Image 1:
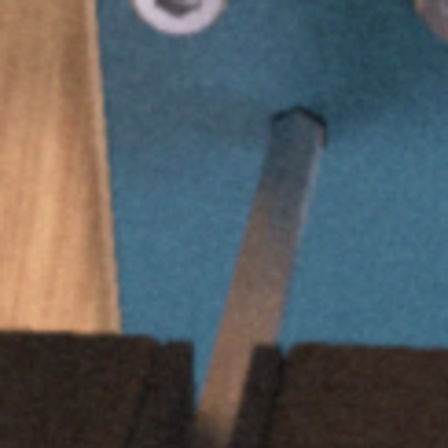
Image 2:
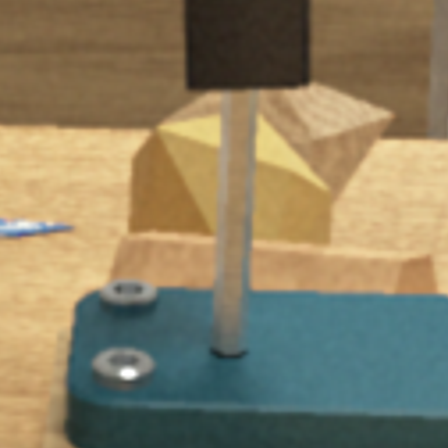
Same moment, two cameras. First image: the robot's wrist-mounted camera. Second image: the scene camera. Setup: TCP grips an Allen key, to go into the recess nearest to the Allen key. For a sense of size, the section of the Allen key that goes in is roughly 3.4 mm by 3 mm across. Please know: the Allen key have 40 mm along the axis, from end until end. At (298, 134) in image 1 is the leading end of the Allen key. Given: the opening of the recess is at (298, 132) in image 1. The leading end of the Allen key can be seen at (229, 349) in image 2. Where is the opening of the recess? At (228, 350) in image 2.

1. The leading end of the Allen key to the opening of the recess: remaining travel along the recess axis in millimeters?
0.2 mm
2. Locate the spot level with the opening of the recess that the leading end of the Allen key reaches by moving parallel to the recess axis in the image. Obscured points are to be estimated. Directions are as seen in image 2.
(229, 351)
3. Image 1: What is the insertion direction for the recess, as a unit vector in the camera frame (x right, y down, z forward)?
[0.07, -0.52, 0.85]
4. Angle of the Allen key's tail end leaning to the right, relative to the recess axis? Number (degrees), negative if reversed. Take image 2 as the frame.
0
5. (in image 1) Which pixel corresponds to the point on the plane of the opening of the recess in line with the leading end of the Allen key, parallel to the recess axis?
(298, 133)
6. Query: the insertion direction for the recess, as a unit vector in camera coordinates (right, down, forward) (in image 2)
[0.02, 0.90, 0.43]
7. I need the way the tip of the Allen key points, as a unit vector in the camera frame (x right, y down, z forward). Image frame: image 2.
[0.02, 0.90, 0.43]
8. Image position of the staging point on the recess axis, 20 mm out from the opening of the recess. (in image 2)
(236, 156)
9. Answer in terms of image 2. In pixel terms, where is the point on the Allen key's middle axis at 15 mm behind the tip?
(235, 204)
